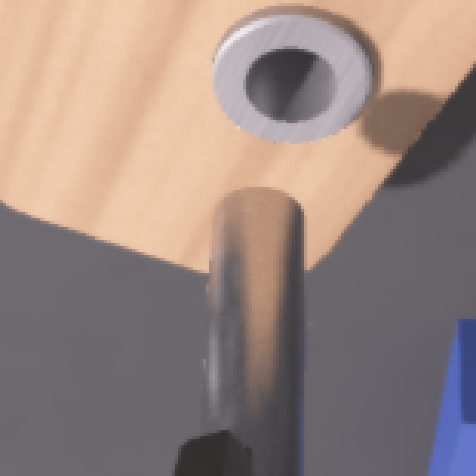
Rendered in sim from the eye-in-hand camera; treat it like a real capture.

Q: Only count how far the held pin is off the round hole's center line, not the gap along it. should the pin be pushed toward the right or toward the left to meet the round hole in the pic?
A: toward the right

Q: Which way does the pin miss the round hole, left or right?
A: left

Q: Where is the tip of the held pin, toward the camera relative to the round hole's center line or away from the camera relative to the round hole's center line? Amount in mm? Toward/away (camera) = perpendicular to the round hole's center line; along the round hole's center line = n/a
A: Away, 2.5 mm

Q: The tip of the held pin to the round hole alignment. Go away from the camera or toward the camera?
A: Toward

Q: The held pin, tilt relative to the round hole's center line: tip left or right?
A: Left

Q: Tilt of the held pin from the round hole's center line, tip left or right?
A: Left
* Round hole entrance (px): [290, 86]
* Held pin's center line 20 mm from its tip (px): [252, 396]
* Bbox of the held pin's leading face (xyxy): [212, 186, 305, 252]
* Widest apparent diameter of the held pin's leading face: 93 px
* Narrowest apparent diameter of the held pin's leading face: 65 px
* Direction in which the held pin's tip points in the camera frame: [0.04, -0.86, 0.50]
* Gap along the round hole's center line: 15.5 mm
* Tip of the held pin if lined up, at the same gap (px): [281, 203]
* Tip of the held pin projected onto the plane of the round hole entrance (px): [268, 104]
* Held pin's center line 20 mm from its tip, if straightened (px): [242, 398]
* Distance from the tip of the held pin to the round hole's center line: 3.2 mm
